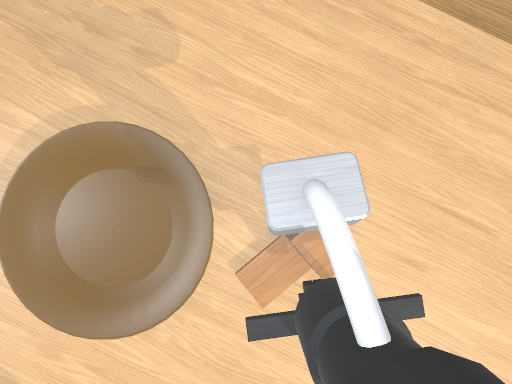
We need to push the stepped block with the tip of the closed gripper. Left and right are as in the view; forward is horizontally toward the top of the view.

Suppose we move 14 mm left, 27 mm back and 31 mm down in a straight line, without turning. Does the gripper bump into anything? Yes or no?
No
